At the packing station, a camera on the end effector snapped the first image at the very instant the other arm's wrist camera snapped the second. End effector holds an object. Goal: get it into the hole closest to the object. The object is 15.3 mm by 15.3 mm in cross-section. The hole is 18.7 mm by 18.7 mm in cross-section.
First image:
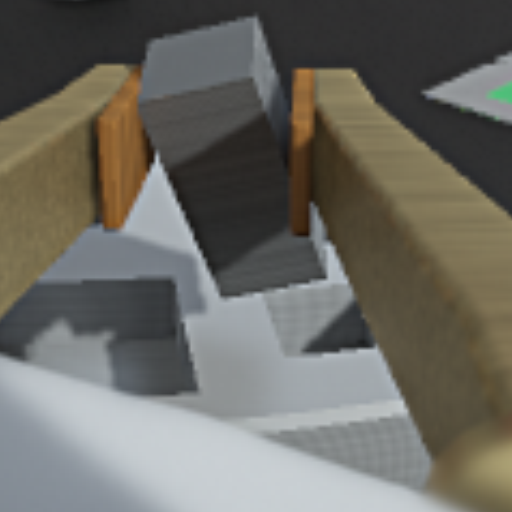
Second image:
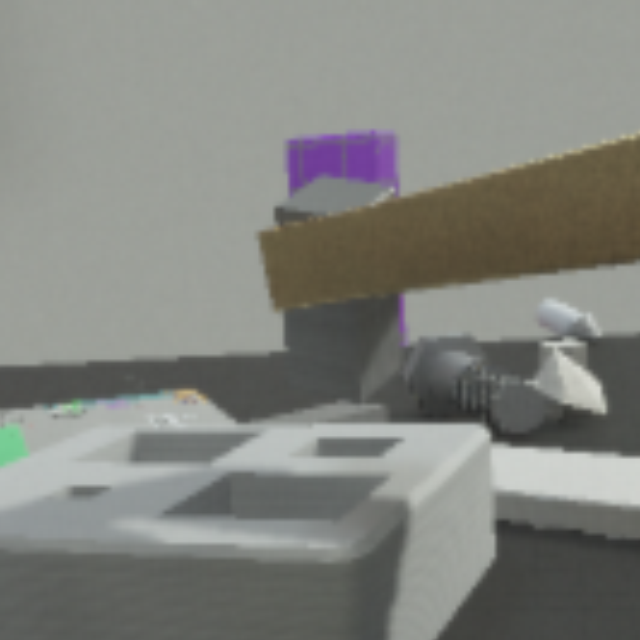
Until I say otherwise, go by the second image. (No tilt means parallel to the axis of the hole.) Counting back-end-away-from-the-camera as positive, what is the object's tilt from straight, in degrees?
-20 degrees
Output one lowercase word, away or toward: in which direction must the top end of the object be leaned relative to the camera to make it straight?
away
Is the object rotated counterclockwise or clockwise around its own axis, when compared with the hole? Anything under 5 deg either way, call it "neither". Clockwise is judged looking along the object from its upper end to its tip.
Clockwise
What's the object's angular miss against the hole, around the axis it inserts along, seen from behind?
13 degrees clockwise
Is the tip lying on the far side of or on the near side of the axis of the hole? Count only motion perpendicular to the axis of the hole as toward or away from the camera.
Near side
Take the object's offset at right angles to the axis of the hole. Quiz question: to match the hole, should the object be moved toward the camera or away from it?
Away from it
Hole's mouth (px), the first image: (331, 317)
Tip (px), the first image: (274, 254)
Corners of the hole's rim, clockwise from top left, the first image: (261, 291), (371, 280), (405, 343), (285, 357)
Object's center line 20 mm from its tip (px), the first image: (233, 150)
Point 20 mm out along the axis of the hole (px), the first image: (336, 209)
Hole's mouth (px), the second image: (347, 446)
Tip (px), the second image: (345, 378)
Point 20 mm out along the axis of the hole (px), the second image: (341, 345)
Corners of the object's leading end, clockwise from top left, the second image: (288, 388), (330, 352), (401, 368), (360, 406)
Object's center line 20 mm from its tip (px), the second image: (340, 279)
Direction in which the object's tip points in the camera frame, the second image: [0.11, 0.82, 0.56]
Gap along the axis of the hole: 15.1 mm
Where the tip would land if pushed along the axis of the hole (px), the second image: (349, 457)
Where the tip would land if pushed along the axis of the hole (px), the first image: (273, 336)
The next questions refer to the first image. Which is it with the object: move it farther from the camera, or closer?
Move it farther from the camera, 5.8 mm.
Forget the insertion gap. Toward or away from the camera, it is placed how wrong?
Too much toward the camera
